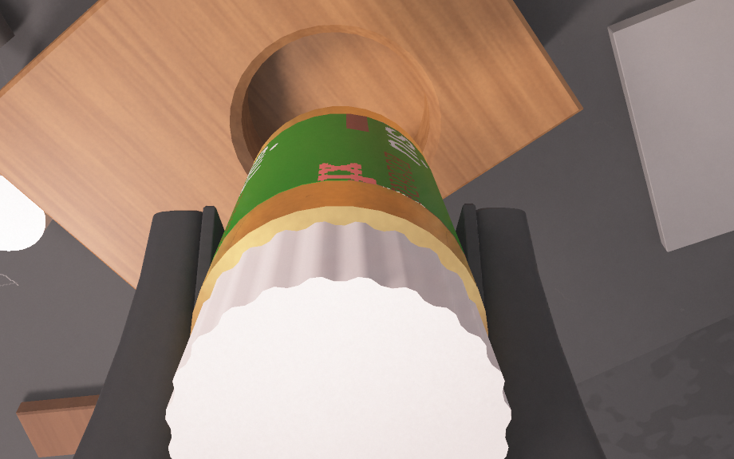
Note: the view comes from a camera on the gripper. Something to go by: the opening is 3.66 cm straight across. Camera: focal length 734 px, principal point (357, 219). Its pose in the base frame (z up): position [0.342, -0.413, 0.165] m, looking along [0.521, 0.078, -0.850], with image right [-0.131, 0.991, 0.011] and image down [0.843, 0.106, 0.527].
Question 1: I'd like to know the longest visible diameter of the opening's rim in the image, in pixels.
190

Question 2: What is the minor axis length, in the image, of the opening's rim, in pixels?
173

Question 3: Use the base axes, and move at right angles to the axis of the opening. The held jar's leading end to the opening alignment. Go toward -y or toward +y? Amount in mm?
1.2 mm -y

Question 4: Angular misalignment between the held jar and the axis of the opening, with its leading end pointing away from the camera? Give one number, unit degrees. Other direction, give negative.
12

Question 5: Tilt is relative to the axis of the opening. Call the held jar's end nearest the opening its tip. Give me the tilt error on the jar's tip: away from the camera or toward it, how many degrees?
Away from the camera, 12°

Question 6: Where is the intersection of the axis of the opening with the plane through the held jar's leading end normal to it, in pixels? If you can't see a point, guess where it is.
(333, 197)

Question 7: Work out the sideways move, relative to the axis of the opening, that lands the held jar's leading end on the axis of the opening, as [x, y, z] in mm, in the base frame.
[0.6, -1.2, 0.0]

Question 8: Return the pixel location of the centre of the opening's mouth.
(335, 129)

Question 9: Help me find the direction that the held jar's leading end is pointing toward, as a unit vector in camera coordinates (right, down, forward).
[-0.02, -0.34, 0.94]

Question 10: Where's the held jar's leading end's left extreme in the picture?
(261, 192)

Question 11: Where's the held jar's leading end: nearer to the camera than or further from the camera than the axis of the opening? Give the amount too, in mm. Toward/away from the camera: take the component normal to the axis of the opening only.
0.5 mm nearer

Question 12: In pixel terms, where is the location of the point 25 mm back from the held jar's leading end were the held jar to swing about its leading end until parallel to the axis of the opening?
(339, 288)

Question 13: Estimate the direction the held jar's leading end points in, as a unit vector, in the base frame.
[0.20, 0.02, -0.98]

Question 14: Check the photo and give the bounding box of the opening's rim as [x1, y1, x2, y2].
[240, 35, 430, 210]

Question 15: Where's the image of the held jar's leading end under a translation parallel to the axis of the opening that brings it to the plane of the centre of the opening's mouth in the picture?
(342, 126)

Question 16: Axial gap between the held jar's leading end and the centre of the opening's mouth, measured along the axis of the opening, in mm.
26.1 mm

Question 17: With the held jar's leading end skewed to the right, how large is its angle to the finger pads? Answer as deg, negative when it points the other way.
-1

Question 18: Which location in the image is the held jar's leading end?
(341, 194)
